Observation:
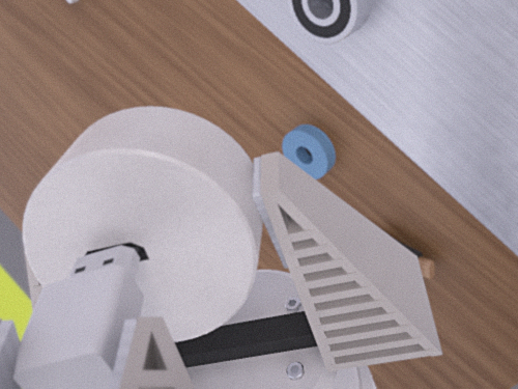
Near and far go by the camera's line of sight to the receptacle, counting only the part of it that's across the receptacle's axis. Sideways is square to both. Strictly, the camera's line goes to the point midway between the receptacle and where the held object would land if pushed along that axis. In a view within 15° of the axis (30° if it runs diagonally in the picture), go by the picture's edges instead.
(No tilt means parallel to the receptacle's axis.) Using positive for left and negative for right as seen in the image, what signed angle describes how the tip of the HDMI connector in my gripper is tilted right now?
8°

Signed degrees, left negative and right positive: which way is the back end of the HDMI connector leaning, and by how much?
+8°

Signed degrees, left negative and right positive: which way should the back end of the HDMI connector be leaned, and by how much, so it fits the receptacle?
-8°

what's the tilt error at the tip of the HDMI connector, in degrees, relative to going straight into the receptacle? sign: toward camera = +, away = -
+2°

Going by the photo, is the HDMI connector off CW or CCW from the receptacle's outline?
It's off 2° CCW.

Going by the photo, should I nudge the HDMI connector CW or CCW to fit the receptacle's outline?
Nudge it 2° CW.

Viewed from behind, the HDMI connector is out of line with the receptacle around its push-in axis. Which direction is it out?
Counterclockwise

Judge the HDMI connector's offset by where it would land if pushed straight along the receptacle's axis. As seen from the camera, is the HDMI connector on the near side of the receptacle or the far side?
near

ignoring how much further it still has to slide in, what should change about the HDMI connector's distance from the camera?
make it farther

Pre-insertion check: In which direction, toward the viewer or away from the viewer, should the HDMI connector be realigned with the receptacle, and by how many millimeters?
Away from the viewer, 1.4 mm

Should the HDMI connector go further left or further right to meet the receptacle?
right

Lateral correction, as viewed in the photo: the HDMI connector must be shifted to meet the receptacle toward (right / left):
Right
